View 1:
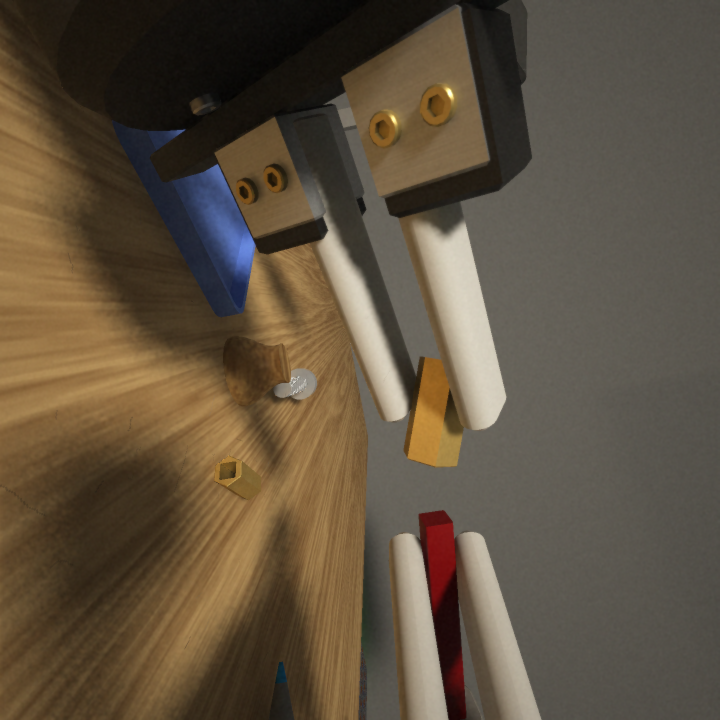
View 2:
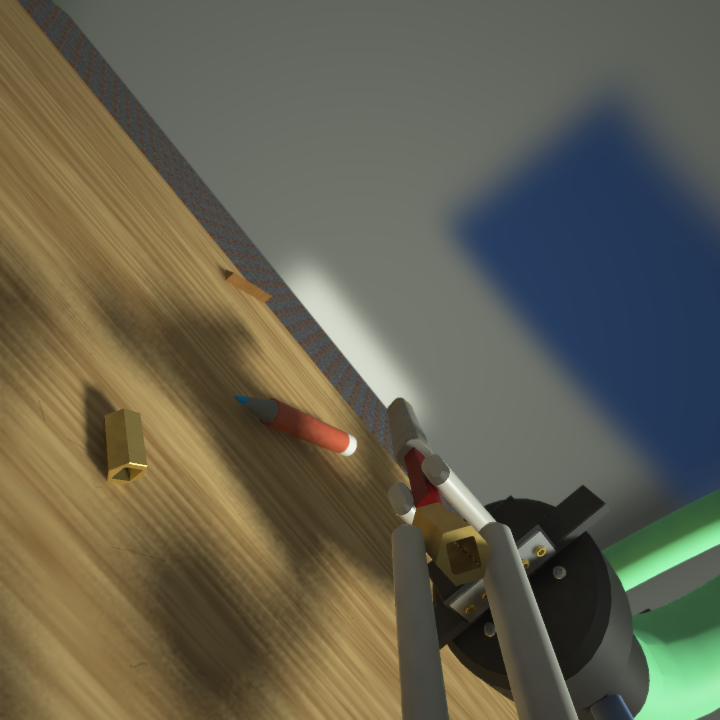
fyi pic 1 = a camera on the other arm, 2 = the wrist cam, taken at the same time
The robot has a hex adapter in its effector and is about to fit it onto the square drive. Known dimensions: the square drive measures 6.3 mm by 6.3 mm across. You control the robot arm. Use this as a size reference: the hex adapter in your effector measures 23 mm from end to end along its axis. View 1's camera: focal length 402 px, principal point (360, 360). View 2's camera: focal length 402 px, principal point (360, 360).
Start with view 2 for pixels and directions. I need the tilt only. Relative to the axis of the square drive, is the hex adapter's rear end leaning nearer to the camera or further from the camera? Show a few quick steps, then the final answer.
Leading end at (432, 525)
20 mm back along its center line: (458, 550)
If it were straight, that would be at (445, 570)
The difference has a component of 13.4 px nearer to the camera
At about 4.33 px/mm, that's 13.4 / 4.33 = 3.1 mm
Its rear end leans asin(3.1 / 20) = 9° that way, so its leading end points further from the camera
Answer: Nearer
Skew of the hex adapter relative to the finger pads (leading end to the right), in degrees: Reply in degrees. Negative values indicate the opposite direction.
-9
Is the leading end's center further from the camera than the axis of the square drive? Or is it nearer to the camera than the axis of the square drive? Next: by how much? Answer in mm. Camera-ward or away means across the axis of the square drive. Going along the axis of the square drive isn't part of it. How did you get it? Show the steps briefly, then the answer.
View 2: leading end at (432, 525), square drive at (429, 507)
View 1: leading end at (429, 459), square drive at (435, 518)
Let g be the gap along the axis, d the offset away from view 2's camera, and s the offset to the right in view 2
s ≈ -0.8 mm
In view 2 it looks 4.5 mm out along the axis: 0.44 g + 0.9 d + 0.01 s = 4.5
In view 1 it looks 12.5 mm out along the axis: 0.89 g - 0.44 d - 0.12 s = 12.5
Solving: g = 13.2 mm, d = -1.5 mm
Answer: Nearer, 1.5 mm
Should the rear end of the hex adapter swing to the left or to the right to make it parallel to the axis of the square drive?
Left
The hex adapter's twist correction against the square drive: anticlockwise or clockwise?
The twist correction is anticlockwise.
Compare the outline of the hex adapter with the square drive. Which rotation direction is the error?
Clockwise
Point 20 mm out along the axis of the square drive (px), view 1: (428, 432)
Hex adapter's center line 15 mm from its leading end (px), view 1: (440, 394)
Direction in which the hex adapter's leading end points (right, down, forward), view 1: [-0.17, 0.99, 0.03]
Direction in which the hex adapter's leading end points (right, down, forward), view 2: [-0.12, 0.12, 0.98]
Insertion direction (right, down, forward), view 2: [0.03, -0.09, 1.00]
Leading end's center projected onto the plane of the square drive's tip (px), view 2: (425, 503)
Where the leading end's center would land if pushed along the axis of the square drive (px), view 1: (433, 514)
